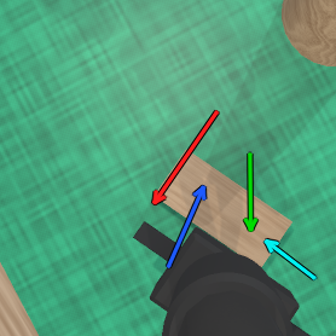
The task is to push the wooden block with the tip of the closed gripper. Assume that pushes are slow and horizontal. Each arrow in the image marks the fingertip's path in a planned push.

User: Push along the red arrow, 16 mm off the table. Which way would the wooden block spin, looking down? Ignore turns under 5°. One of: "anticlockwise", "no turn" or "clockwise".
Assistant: anticlockwise
